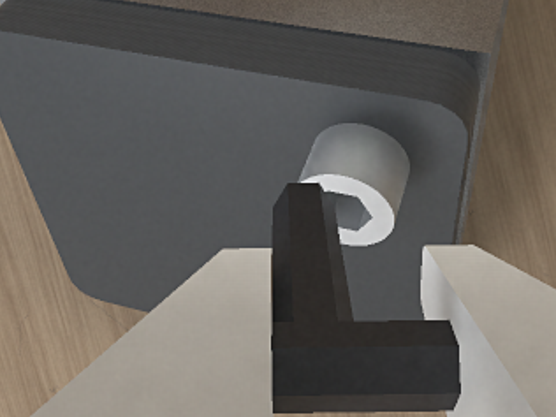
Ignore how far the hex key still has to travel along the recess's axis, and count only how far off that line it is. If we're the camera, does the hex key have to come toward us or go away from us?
away from us
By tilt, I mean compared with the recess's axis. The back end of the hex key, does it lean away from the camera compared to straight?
No
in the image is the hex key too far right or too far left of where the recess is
too far left
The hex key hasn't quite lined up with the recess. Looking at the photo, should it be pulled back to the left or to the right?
It should be pulled back to the right.
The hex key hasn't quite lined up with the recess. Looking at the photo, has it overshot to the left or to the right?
It has overshot to the left.
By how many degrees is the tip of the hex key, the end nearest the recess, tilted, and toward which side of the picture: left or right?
12° to the left
